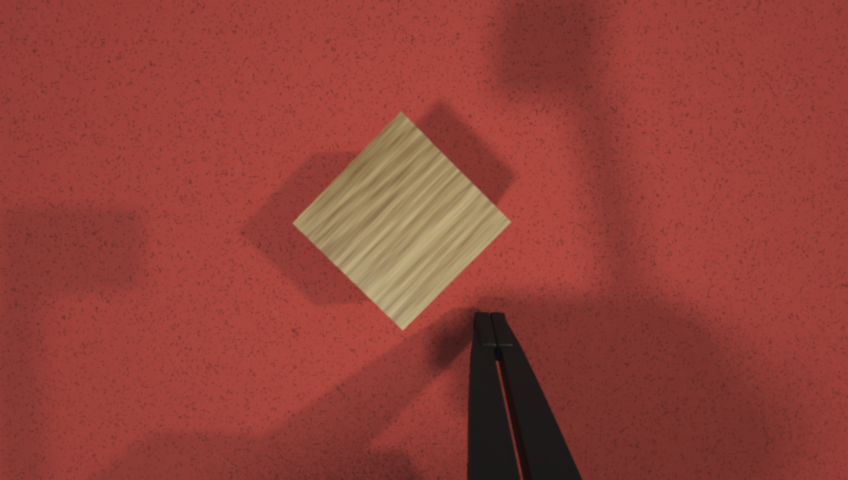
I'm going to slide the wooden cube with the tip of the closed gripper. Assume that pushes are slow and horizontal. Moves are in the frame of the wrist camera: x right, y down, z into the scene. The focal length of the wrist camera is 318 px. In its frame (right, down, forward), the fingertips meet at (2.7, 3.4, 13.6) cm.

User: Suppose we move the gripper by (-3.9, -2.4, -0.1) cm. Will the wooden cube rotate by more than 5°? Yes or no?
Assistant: Yes
